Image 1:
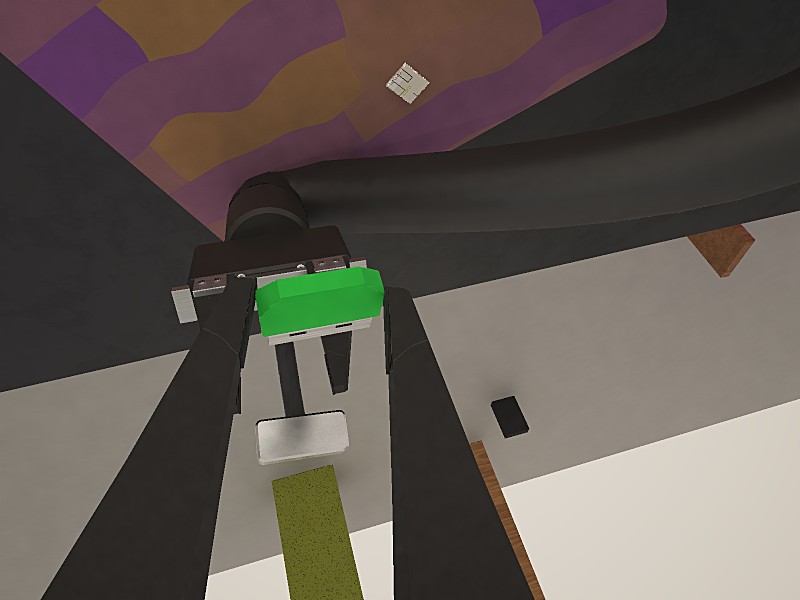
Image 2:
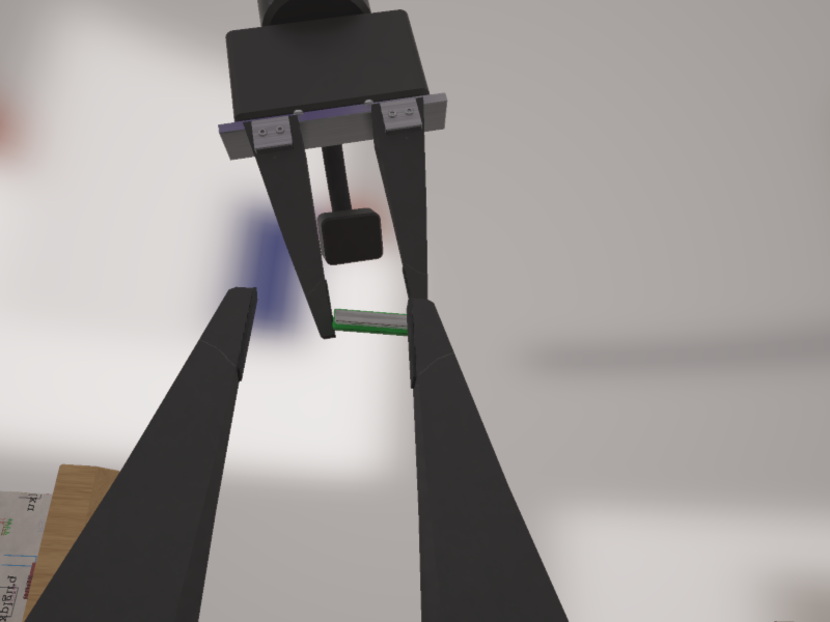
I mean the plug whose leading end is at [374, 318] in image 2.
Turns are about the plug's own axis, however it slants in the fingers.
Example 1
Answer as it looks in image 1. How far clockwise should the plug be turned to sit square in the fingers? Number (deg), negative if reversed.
15
